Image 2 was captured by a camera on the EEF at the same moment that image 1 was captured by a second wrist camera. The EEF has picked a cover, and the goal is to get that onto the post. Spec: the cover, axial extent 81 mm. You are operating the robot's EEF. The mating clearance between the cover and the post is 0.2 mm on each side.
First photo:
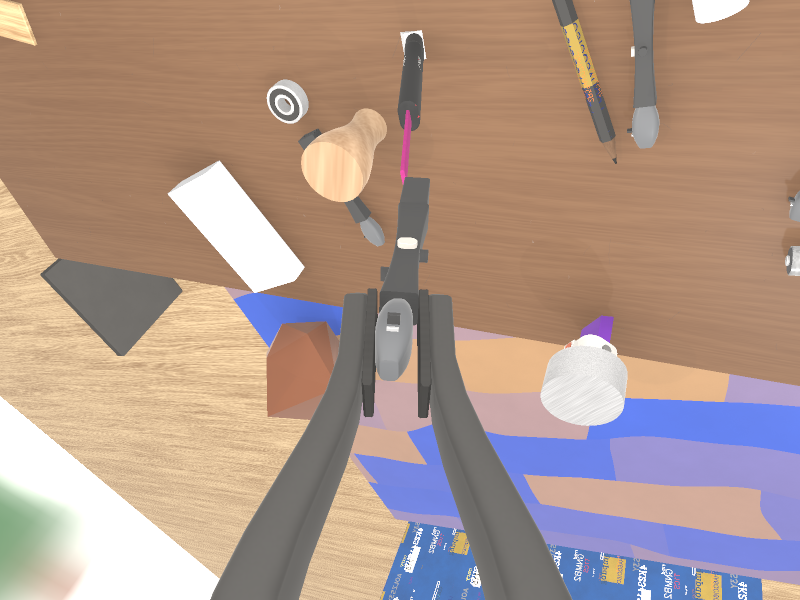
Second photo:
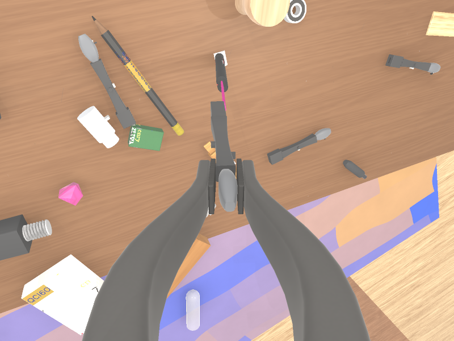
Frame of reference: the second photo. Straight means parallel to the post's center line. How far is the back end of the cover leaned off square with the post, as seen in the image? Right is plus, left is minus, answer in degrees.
2°
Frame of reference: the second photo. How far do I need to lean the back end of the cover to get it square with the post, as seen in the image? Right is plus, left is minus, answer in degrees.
-2°
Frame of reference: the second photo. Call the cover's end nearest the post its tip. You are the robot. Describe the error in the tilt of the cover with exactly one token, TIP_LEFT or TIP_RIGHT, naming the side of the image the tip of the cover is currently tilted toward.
TIP_LEFT
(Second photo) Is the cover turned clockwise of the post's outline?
Yes.
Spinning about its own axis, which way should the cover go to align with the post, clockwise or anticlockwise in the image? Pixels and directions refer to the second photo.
It should go anticlockwise.
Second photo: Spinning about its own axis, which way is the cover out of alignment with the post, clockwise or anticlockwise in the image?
It's out clockwise.
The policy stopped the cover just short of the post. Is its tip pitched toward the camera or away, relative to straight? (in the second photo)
Its tip is pitched toward the camera.
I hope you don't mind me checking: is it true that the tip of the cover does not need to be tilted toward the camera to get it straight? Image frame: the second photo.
Yes
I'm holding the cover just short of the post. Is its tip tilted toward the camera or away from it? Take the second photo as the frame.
Toward the camera.
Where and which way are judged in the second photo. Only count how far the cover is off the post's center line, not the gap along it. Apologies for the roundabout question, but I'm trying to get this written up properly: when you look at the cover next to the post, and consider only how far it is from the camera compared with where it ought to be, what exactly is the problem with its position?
It's too close to the camera
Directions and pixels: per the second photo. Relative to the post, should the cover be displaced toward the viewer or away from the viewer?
Away from the viewer
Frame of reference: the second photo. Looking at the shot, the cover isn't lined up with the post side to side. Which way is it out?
Left
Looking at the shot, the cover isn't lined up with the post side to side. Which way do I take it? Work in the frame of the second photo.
Right
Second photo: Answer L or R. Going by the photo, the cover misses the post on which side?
L
